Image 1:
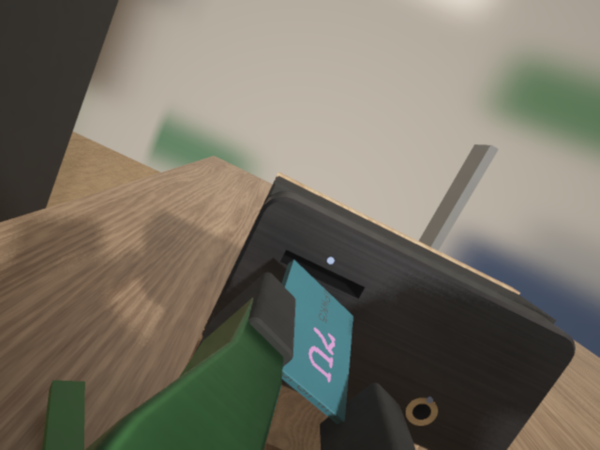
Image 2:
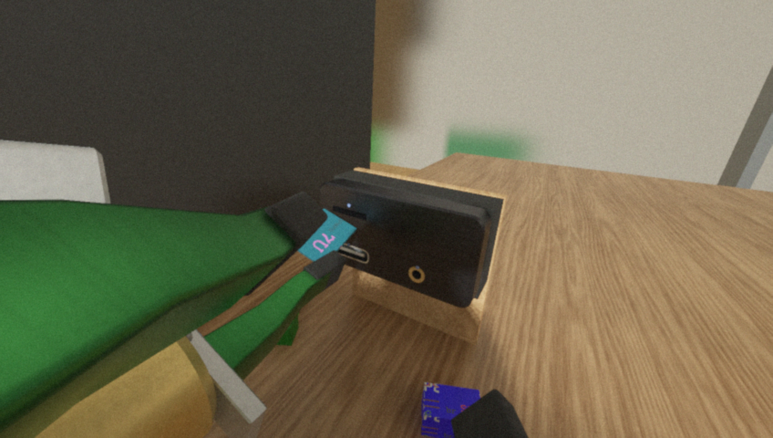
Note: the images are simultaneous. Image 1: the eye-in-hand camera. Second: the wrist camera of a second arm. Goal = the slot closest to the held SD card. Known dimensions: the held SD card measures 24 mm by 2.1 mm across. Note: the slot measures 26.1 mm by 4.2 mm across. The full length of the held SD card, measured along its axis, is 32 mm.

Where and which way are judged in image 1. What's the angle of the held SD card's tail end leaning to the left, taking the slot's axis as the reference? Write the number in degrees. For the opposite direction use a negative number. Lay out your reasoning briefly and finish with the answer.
Leading end at (321, 290)
30 mm back along its center line: (303, 382)
If it were straight, that would be at (329, 346)
The difference has a component of 31.3 px to the left
At about 4.96 px/mm, that's 31.3 / 4.96 = 6.3 mm
Its tail end leans asin(6.3 / 30) = 12° that way, so its leading end points to the right
So: +12

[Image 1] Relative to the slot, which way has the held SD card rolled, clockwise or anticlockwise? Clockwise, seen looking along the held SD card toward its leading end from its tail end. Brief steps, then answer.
Across its leading end, its midline runs from (291, 261) to (350, 317)
Matched to the slot, that would run from (282, 271) to (360, 308)
So it's rolled about 21° clockwise
So: Clockwise

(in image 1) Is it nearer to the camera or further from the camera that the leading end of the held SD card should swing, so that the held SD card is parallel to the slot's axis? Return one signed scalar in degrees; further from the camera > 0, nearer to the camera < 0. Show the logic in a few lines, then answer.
Leading end at (321, 290)
30 mm back along its center line: (303, 382)
If it were straight, that would be at (329, 346)
The difference has a component of 38.5 px further from the camera
At about 4.48 px/mm, that's 38.5 / 4.48 = 8.6 mm
Its tail end leans asin(8.6 / 30) = 17° that way, so its leading end points nearer to the camera
So: +17

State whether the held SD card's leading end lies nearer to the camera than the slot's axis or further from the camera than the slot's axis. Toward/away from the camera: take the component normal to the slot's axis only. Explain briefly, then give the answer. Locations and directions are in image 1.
Image 1: leading end at (321, 290), slot at (322, 274)
Image 2: leading end at (340, 219), slot at (349, 212)
Let g be the gap along the axis, d the offset away from image 1's camera, and s the offset to the right in image 1
s ≈ -1.0 mm
In image 1 it looks 4.1 mm out along the axis: 0.33 g + 0.94 d + 0.01 s = 4.1
In image 2 it looks 6.5 mm out along the axis: 0.66 g - 0.03 d - 0.75 s = 6.5
Solving: g = 8.8 mm, d = 1.3 mm
So: Further
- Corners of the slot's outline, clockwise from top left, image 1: (286, 249), (365, 287), (358, 299), (279, 261)
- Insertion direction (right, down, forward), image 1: [0.01, -0.22, 0.98]
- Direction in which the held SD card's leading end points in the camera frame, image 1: [0.18, -0.51, 0.84]
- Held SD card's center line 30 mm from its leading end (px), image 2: (307, 252)
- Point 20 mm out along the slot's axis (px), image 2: (327, 222)
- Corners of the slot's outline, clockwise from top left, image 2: (332, 205), (366, 214), (366, 220), (332, 211)
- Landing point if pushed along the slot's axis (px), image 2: (349, 215)
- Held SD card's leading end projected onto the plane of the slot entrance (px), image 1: (320, 279)

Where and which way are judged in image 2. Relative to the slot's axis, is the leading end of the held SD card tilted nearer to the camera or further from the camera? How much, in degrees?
Nearer, 12°

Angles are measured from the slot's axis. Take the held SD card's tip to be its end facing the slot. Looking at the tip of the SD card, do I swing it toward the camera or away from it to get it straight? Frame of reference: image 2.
Away
